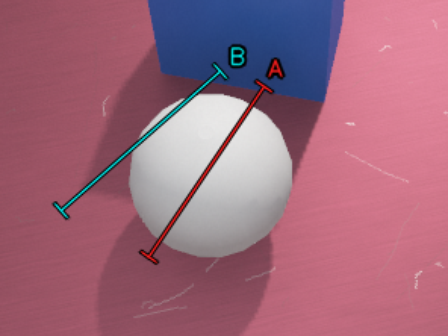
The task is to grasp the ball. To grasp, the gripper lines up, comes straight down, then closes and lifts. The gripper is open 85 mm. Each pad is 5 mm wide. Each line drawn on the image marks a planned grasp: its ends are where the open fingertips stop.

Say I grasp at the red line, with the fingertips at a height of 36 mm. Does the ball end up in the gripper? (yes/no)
yes
